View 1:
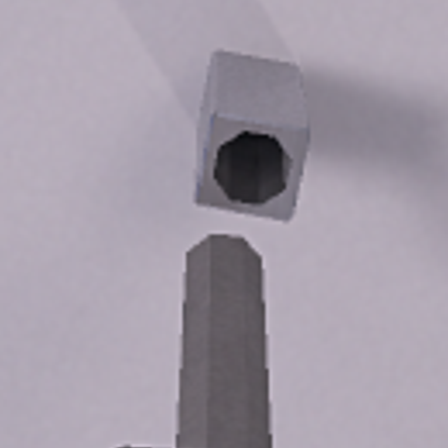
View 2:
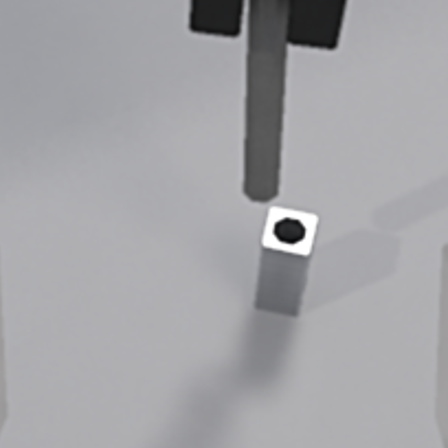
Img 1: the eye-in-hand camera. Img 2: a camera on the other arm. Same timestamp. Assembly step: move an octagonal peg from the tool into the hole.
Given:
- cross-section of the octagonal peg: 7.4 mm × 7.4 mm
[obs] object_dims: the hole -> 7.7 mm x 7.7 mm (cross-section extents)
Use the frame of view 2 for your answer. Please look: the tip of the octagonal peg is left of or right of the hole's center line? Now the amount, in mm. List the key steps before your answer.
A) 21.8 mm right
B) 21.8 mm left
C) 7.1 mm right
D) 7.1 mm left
Leading end at [261, 188], hole at [289, 230]
Gap along the axis ≈ 10.6 mm
Pushed straight in, it lands at [257, 217]
Its miss has a component of 33.3 px left
Scale that way ≈ 4.7 px/mm
Offset = 33.3 / 4.7 = 7.1 mm
Answer: D
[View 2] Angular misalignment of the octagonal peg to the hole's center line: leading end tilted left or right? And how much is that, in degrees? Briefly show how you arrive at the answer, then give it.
Leading end at [261, 188]
50 mm back along its center line: [268, 23]
If it were straight, that would be at [280, 24]
The difference has a component of 12.3 px left
At about 5.55 px/mm, that's 12.3 / 5.55 = 2.2 mm
Its tail end leans asin(2.2 / 50) = 3° that way, so its leading end points right
Answer: right, 3 degrees
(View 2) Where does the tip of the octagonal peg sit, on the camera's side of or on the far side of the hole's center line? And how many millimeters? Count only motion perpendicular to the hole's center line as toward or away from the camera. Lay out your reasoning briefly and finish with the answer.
View 2: leading end at [261, 188], hole at [289, 230]
View 1: leading end at [223, 269], hole at [252, 168]
Let g be the gap along the axis, d the offset away from view 2's camera, and s the offset to the right in view 2
s ≈ -7.1 mm
In view 2 it looks 7.9 mm out along the axis: 0.57 g + 0.82 d + 0.02 s = 7.9
In view 1 it looks -3.4 mm across the axis (right is positive): -0.99 d + 0.16 s = -3.4
Solving: g = 10.8 mm, d = 2.3 mm
Answer: far side, 2.3 mm
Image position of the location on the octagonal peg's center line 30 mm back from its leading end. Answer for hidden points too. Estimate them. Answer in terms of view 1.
[223, 425]
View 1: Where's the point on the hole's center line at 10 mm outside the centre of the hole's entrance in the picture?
[254, 201]
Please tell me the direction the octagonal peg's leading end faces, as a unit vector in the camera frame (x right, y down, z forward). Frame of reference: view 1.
[0.04, -0.32, 0.95]
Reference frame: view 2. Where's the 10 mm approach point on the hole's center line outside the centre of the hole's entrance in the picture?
[293, 203]
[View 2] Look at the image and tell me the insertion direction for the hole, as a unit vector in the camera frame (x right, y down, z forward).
[-0.04, 0.51, 0.86]
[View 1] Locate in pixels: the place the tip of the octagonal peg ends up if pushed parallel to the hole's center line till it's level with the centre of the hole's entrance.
[223, 230]
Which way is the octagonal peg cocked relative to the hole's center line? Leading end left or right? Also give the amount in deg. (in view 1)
0 degrees
